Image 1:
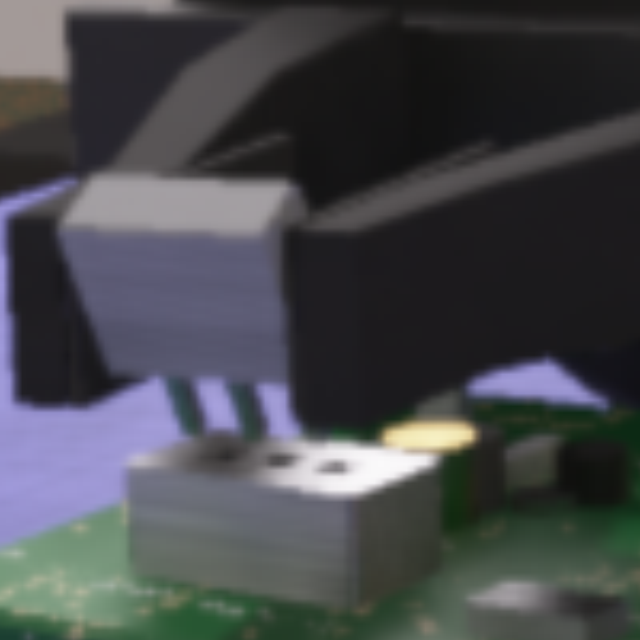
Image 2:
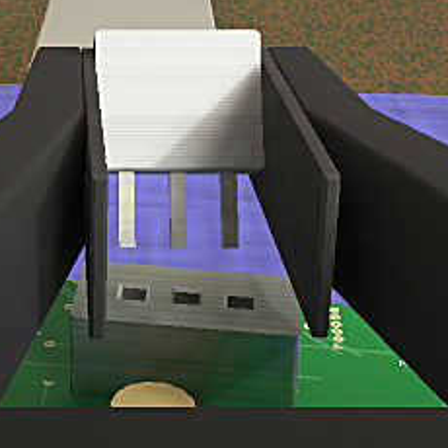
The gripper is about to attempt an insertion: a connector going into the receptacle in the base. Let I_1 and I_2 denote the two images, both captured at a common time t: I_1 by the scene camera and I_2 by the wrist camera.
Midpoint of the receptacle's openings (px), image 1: [281, 460]
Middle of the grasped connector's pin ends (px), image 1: [257, 434]
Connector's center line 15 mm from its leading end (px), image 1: [200, 273]
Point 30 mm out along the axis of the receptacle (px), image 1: [261, 54]
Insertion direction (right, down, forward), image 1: [0.03, 0.99, 0.12]
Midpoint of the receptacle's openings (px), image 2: [186, 296]
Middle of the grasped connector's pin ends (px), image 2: [178, 247]
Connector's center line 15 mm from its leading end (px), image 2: [175, 96]
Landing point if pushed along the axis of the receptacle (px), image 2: [177, 275]
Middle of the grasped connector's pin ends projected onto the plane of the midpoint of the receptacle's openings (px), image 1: [259, 474]

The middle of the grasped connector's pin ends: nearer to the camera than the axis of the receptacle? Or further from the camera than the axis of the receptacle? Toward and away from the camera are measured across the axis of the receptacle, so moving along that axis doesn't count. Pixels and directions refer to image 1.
Nearer

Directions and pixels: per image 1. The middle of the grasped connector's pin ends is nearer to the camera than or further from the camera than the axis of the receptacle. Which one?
Nearer

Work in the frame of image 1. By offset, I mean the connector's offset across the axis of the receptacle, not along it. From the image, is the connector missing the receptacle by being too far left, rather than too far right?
Yes

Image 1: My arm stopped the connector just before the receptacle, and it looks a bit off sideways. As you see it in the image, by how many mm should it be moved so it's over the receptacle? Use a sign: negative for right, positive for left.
-1.6 mm

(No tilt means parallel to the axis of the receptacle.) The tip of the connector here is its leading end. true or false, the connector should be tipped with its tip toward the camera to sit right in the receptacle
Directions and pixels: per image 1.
true

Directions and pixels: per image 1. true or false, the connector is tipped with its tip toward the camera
false

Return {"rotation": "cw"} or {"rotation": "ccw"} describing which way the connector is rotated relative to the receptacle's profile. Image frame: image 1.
{"rotation": "ccw"}

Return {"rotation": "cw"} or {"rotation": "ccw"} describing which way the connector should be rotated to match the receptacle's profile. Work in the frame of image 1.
{"rotation": "cw"}

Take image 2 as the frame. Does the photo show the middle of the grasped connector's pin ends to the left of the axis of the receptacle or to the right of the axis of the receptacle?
Left

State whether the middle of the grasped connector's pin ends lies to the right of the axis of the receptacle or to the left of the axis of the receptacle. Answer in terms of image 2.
Left
